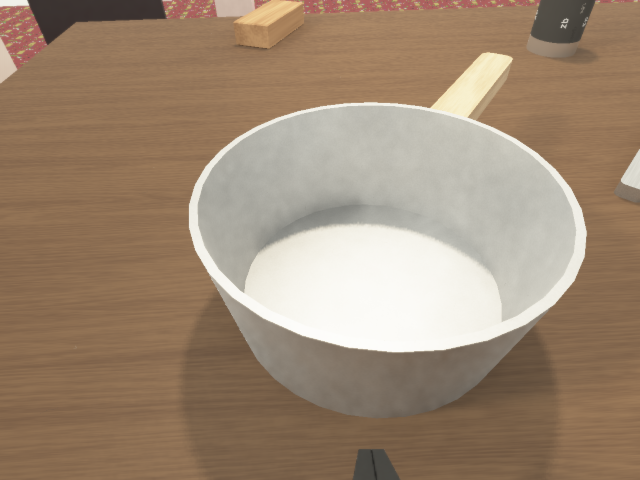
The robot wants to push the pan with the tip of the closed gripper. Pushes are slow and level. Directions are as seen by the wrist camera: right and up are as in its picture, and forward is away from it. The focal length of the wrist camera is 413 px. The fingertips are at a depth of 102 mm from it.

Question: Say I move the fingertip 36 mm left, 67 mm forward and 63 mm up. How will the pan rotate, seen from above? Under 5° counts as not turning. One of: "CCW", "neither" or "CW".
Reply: CW

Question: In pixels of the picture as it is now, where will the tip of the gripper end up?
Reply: [261, 223]

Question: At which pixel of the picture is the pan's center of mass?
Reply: [377, 248]

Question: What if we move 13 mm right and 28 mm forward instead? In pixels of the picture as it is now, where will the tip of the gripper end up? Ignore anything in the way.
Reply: [400, 417]

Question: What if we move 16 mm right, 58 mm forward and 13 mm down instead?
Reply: [392, 417]

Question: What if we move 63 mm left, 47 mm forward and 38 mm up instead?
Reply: [180, 290]
